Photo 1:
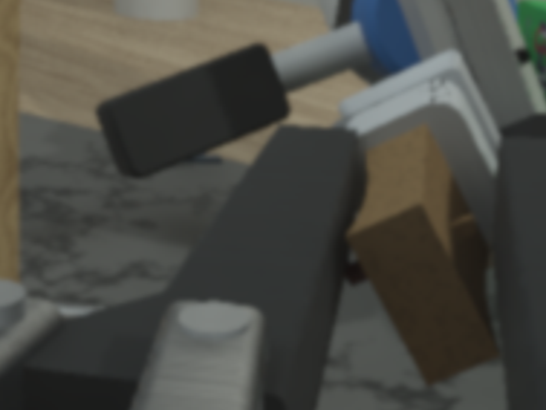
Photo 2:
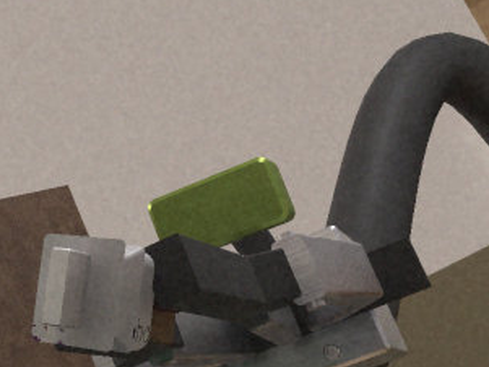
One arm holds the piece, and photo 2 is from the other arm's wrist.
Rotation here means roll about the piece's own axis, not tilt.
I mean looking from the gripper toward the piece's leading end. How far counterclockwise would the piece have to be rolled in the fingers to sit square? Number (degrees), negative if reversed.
-29

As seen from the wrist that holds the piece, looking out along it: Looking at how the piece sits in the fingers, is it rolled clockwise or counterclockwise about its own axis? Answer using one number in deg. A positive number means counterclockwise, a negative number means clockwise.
29
